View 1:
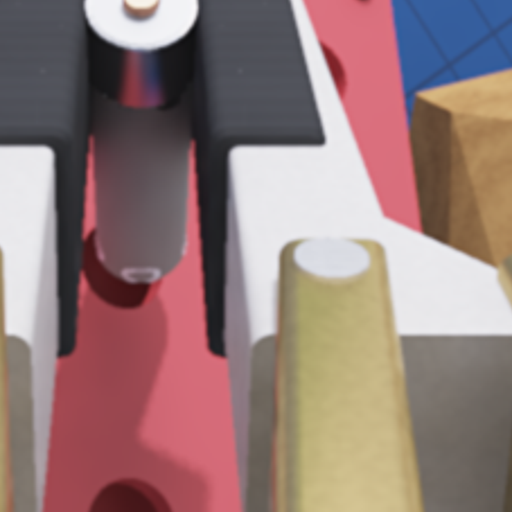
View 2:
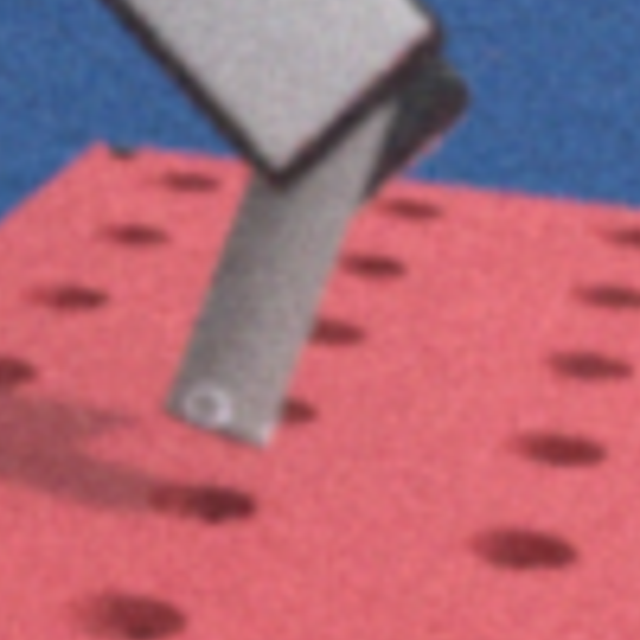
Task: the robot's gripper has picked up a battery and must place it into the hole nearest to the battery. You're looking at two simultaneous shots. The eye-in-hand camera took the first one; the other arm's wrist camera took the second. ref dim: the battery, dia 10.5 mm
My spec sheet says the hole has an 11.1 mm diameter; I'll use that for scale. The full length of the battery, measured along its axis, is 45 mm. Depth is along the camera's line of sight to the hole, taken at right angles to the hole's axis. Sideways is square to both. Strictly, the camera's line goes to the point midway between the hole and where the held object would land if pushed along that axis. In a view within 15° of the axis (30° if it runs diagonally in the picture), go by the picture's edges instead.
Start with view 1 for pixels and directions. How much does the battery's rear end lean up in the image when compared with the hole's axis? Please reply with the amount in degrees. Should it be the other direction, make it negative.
24.4
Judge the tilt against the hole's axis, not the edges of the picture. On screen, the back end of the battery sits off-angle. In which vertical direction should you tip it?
Down
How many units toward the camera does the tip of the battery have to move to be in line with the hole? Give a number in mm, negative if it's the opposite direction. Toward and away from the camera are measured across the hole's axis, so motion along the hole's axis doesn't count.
-0.5
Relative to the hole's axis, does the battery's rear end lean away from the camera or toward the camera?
Toward
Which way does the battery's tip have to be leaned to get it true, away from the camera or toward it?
Toward
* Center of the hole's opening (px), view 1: (122, 263)
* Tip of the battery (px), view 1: (141, 243)
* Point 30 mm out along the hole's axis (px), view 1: (247, 178)
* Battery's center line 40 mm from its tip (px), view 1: (141, 30)
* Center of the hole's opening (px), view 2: (202, 502)
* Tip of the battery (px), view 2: (211, 432)
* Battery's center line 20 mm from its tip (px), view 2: (286, 232)
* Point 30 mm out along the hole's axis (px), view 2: (225, 190)
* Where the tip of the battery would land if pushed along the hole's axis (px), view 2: (206, 500)
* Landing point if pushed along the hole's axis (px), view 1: (116, 261)
